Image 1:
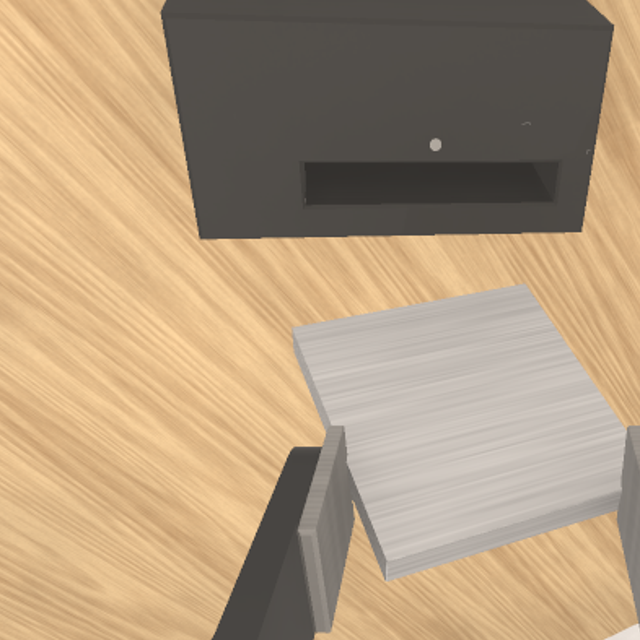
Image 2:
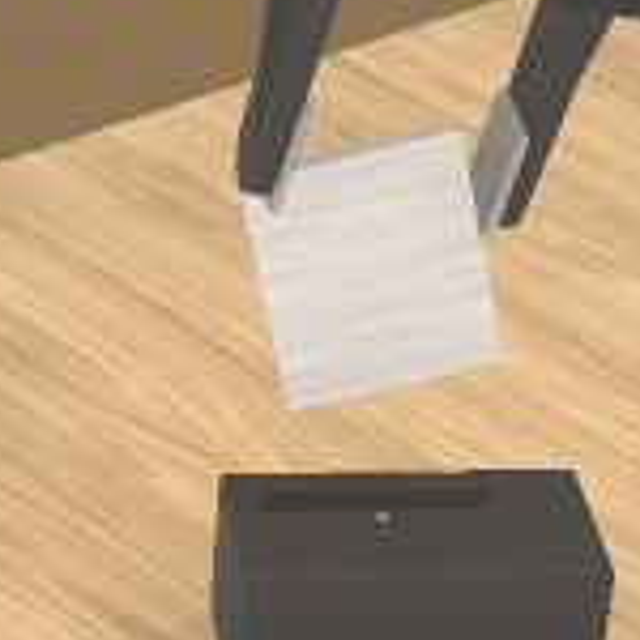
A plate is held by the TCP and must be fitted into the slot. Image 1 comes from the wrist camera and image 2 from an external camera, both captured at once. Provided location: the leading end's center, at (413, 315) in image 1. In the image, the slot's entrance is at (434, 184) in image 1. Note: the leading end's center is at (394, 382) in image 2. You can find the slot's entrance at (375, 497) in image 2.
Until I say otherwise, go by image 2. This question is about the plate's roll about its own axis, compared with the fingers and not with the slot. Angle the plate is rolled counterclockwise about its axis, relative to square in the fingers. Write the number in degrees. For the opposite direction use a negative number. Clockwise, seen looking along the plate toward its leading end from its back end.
-7
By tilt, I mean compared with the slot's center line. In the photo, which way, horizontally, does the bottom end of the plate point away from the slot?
Right
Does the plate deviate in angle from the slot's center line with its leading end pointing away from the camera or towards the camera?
towards
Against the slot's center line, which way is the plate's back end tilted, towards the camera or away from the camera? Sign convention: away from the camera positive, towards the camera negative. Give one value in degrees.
6
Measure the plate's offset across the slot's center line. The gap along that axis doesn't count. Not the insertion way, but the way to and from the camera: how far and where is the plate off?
17.7 mm too far from the camera
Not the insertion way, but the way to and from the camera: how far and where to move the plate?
17.7 mm closer to the camera
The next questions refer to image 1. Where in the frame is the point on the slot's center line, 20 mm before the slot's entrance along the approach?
(451, 238)
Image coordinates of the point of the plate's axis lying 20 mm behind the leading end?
(457, 396)
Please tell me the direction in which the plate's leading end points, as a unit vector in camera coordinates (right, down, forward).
[-0.40, -0.72, 0.56]
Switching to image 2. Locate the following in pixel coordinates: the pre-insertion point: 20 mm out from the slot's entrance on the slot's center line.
(385, 404)
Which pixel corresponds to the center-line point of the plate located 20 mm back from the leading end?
(374, 285)
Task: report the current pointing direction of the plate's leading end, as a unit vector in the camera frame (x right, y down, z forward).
[0.19, 0.87, 0.46]
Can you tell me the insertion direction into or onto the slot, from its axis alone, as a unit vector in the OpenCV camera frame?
[-0.08, 0.82, 0.57]
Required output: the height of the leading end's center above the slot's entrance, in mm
14.8
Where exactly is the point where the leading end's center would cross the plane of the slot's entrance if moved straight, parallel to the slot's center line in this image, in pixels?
(387, 449)
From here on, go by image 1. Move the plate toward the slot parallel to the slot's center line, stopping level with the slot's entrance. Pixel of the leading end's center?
(404, 272)
